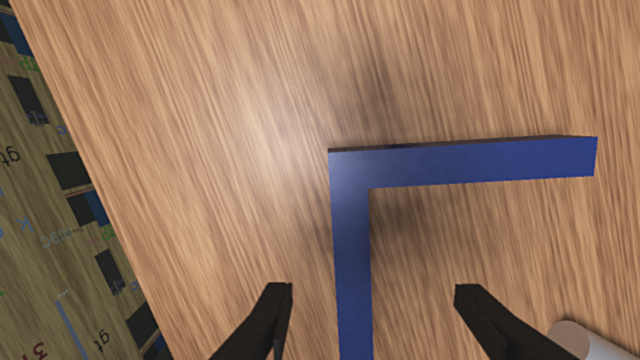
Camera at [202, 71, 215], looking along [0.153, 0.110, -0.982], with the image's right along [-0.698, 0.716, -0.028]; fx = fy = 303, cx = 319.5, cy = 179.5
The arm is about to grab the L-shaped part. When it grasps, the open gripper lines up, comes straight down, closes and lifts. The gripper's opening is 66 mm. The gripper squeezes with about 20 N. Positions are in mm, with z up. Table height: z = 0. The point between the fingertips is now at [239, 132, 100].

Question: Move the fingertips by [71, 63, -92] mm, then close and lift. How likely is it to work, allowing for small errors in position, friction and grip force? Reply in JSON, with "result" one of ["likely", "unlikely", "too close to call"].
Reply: {"result": "too close to call"}

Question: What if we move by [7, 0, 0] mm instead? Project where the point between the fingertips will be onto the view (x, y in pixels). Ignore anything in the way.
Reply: [361, 304]

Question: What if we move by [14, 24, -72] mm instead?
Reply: [366, 270]

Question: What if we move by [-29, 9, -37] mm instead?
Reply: [414, 229]

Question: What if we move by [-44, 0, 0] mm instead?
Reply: [453, 222]

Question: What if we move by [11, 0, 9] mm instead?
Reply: [356, 323]

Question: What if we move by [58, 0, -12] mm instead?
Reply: [281, 358]

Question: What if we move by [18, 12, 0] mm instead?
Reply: [362, 339]

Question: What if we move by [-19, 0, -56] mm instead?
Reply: [382, 219]
